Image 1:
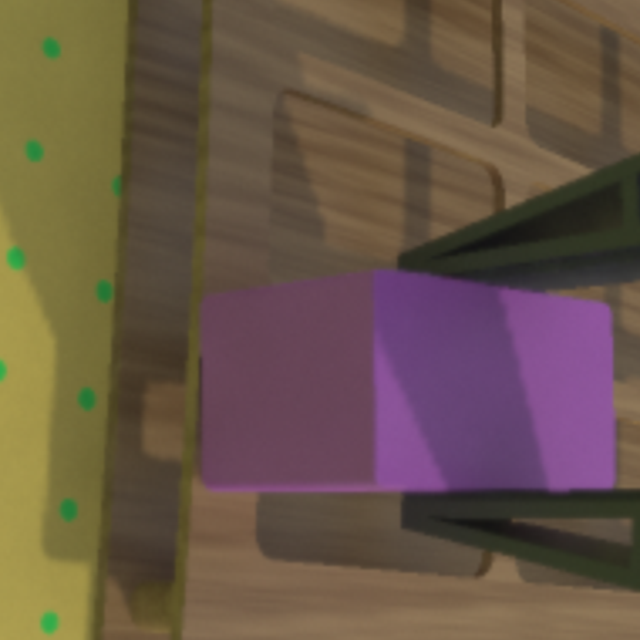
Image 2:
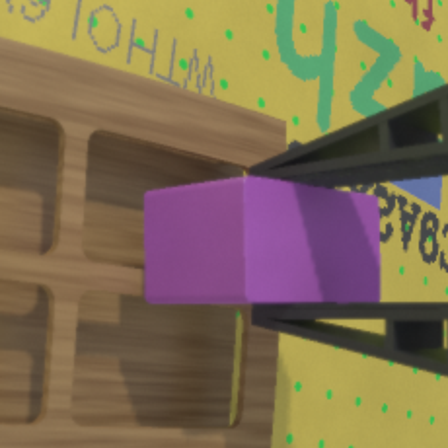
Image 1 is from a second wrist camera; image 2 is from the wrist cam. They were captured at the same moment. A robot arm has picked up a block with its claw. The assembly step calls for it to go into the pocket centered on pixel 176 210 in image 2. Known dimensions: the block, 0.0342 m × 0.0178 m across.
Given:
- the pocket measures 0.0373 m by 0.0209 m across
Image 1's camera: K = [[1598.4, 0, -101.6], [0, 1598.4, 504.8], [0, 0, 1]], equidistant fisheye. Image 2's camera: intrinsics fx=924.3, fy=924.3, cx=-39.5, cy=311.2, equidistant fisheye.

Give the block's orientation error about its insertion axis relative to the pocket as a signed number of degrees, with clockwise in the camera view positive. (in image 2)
-5°

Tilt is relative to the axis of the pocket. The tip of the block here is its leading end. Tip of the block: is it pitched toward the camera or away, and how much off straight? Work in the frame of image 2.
Toward, 2°

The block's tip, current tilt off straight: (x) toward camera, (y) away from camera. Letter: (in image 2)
x

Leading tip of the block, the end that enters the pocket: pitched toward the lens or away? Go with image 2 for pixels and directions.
Toward the lens

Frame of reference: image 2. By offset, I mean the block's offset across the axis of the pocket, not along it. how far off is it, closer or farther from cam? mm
farther, 8.3 mm

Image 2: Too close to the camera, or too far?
Too far.

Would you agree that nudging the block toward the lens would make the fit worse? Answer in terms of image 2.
No

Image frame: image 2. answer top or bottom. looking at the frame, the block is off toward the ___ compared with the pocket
bottom
